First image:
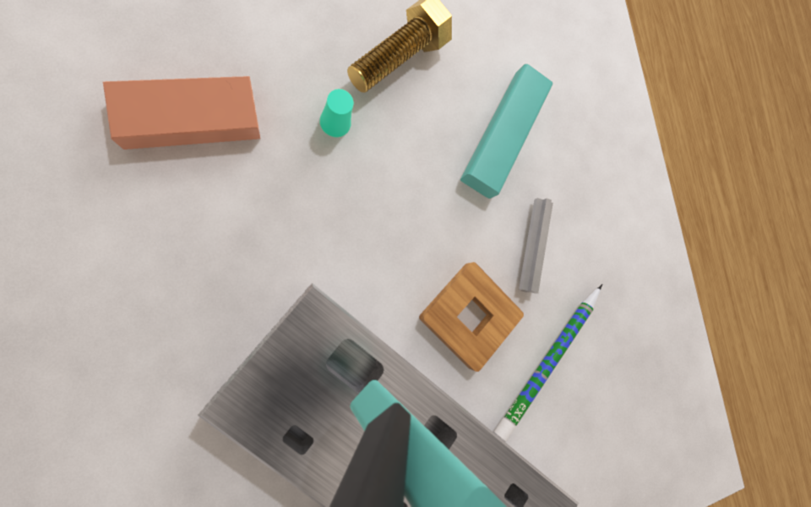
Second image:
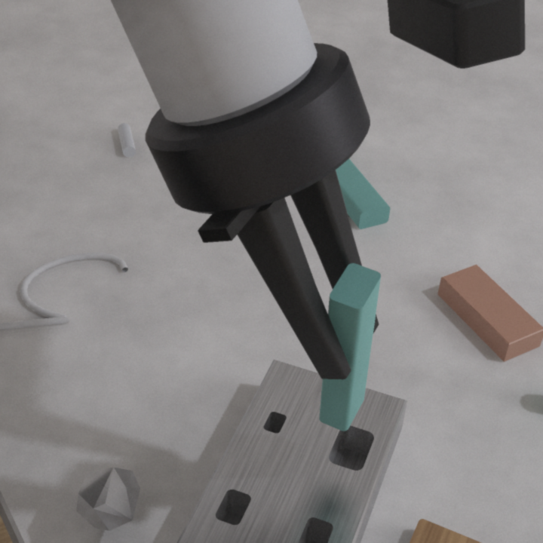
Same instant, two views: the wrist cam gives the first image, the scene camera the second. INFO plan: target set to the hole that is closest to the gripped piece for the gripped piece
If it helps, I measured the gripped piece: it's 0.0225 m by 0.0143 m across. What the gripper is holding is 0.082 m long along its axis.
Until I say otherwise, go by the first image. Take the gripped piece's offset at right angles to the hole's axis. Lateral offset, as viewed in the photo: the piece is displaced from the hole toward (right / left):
Right

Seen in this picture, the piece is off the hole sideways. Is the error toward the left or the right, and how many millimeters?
Toward the right, 4 mm

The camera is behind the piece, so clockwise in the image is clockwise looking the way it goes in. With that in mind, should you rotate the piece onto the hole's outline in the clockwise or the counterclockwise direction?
Rotate it in the counterclockwise direction.

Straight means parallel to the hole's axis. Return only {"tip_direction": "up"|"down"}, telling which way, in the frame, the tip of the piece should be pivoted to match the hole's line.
{"tip_direction": "down"}

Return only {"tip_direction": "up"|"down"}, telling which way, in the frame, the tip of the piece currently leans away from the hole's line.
{"tip_direction": "up"}

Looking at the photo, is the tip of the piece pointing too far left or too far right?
It's pointing too far left.

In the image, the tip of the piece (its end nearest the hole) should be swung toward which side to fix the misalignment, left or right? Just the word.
right

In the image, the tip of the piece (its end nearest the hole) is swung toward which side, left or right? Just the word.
left

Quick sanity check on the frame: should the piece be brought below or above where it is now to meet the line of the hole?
Above
